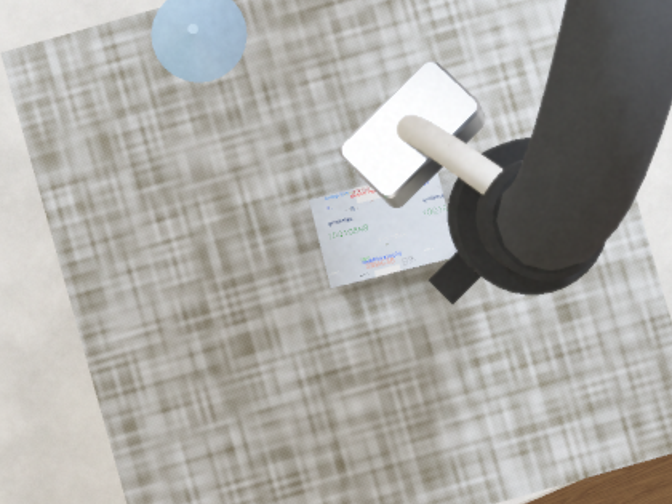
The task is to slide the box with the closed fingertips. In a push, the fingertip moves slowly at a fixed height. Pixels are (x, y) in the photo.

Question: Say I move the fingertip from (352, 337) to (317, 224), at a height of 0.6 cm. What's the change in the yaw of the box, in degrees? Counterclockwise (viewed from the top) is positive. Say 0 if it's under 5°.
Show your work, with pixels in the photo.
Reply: In the photo, it goes mostly up.
The center of mass is at (385, 228).
The push's line passes left of the center of mass.
Pushing up, left of the center of mass, turns it clockwise.
Answer: -48
